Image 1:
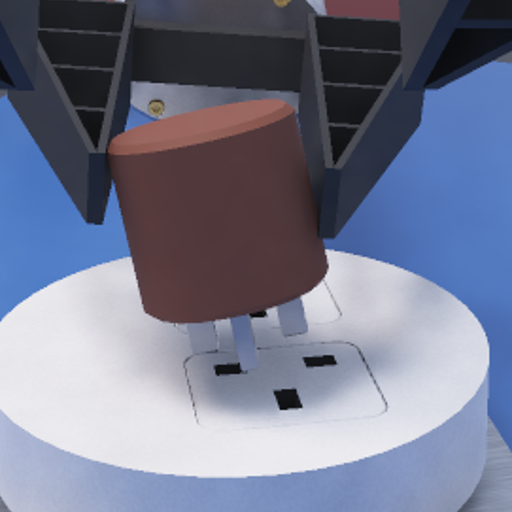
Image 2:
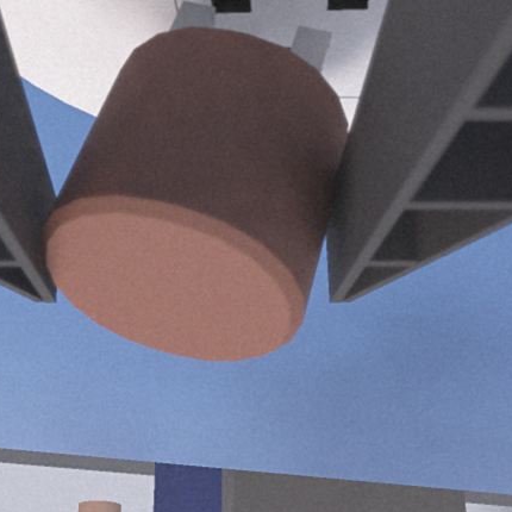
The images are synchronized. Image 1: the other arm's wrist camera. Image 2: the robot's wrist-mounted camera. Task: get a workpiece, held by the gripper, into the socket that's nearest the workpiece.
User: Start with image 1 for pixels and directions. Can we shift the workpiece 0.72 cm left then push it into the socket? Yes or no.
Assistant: No. That move goes the wrong way. Tilt the workpiece's back end 11° right and 9° closer to the camera, pivoting on its tip. Turn it 8° counterclockwise, as seen from its back end. Shift the workpiece 0.72 cm right. Then guide it straight in.
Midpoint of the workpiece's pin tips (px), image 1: (250, 354)
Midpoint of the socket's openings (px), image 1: (282, 383)
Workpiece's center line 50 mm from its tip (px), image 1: (204, 149)
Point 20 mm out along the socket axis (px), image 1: (280, 306)
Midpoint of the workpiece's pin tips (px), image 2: (251, 63)
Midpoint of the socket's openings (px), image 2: (290, 36)
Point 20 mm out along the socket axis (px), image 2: (285, 119)
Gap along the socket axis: 0.76 cm
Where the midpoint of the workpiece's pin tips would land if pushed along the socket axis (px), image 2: (254, 33)
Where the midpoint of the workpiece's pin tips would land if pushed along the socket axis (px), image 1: (251, 383)

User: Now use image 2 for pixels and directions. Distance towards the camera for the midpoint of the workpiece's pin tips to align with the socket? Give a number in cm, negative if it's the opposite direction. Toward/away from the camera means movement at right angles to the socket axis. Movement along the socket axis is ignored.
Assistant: -0.05

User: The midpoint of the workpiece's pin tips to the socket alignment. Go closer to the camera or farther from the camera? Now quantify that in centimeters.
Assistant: Farther, 0.05 cm

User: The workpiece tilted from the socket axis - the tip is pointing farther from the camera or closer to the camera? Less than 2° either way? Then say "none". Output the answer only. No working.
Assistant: Farther

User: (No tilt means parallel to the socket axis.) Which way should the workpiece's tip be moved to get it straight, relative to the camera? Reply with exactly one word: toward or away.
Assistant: toward
